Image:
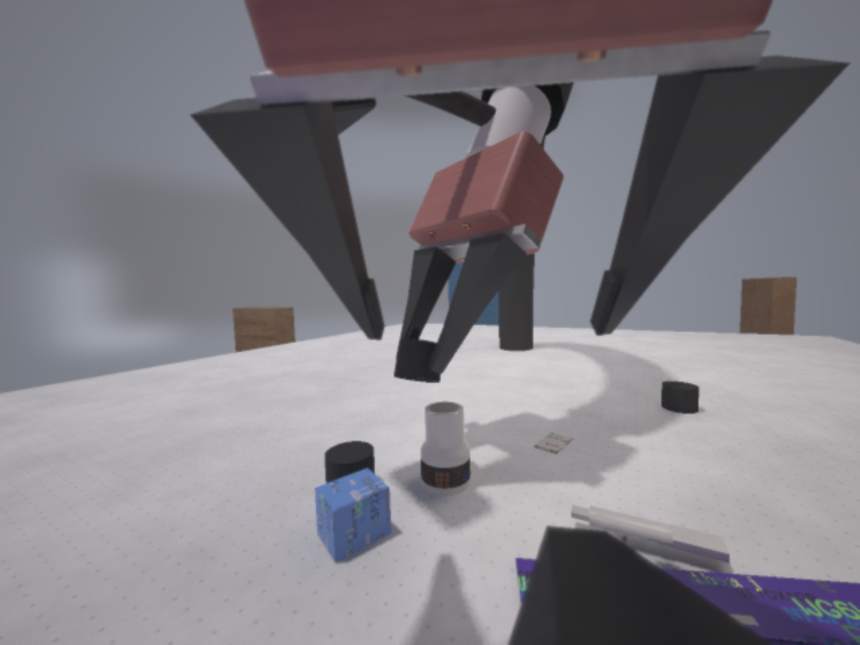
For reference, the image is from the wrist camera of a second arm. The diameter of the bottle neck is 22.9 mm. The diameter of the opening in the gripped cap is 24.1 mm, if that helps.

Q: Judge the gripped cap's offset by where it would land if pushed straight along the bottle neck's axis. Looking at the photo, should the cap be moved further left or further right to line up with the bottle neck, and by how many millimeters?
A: Further right, 15.5 mm
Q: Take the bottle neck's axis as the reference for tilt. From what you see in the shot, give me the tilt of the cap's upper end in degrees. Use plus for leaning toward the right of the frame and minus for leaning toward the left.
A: 9°
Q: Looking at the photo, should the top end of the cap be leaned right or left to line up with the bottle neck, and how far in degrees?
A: Left, 9°
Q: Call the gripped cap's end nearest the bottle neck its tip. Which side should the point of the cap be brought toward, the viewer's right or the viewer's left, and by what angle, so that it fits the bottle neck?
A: The viewer's right, 9°
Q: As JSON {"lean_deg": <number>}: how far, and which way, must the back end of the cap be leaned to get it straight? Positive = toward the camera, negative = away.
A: {"lean_deg": 20}
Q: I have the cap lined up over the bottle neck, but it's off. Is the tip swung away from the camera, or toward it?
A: Toward the camera.
